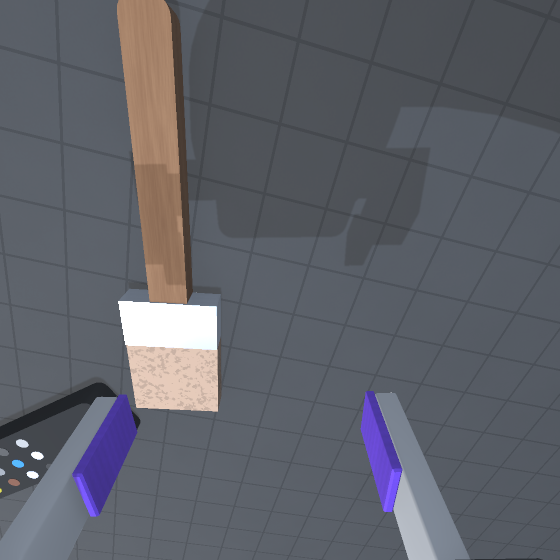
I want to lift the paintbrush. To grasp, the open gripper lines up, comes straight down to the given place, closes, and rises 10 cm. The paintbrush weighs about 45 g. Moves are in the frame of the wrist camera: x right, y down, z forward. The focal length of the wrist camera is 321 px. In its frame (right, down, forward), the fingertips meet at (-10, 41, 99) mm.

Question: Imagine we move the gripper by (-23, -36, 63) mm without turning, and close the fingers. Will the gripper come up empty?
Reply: Yes

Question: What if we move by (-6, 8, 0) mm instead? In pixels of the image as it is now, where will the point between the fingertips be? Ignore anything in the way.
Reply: (229, 436)

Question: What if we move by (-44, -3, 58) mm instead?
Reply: (170, 356)

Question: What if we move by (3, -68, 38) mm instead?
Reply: (263, 216)
